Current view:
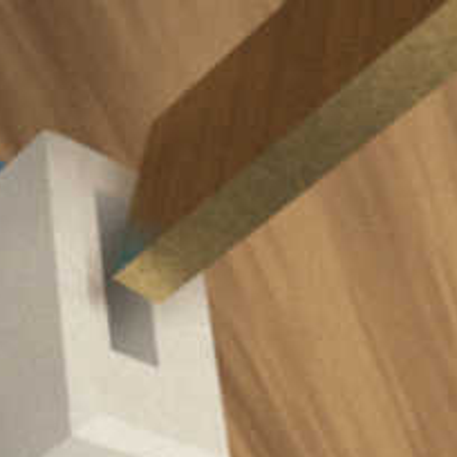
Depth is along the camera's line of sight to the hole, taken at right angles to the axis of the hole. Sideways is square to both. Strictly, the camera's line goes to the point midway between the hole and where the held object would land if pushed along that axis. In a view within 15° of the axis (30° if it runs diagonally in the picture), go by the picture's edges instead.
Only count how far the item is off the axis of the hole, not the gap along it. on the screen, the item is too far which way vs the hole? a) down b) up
b
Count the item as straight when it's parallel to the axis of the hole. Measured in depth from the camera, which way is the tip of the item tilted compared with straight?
Away from the camera
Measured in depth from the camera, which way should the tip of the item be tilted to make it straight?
Toward the camera
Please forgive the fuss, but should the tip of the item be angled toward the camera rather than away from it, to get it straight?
Yes
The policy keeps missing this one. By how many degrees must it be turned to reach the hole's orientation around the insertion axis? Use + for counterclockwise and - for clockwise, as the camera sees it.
12.5°
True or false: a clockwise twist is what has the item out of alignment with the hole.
True
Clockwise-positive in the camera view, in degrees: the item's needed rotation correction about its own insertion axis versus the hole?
-12.5°
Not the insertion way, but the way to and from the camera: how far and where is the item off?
2 mm too close to the camera
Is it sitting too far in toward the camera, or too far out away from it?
Too far in toward the camera
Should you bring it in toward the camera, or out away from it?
Out away from it
